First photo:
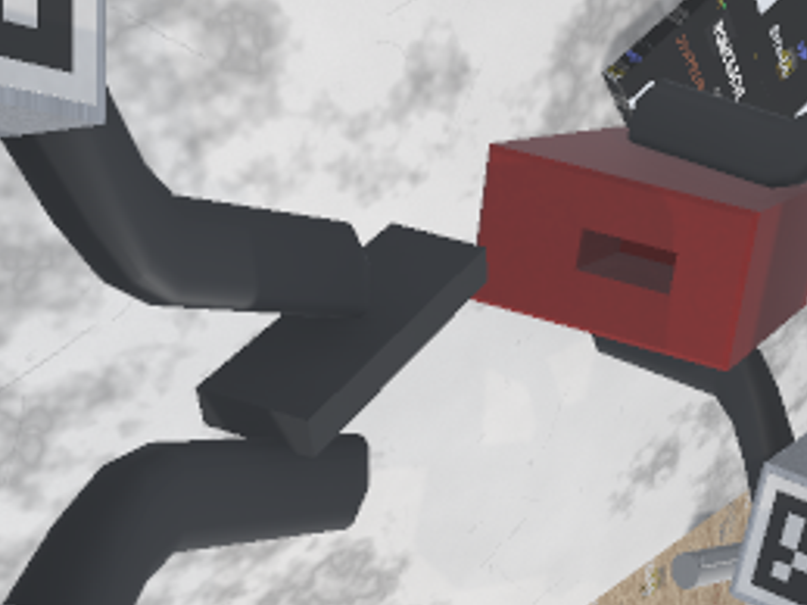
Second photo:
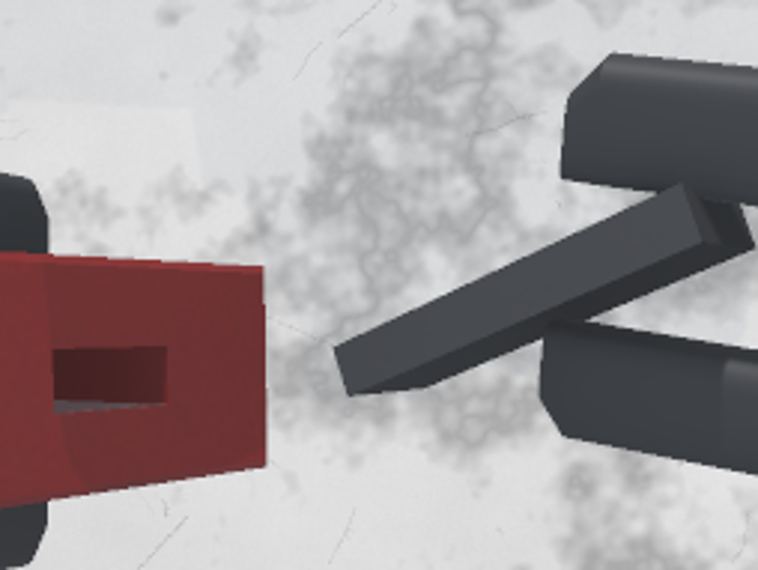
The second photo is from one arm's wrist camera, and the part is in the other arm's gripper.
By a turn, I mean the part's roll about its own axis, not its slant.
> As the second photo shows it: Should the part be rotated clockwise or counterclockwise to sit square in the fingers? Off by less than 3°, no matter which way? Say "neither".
counterclockwise
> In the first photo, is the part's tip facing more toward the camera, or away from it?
away
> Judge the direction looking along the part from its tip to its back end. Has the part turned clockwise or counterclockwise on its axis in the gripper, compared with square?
counterclockwise
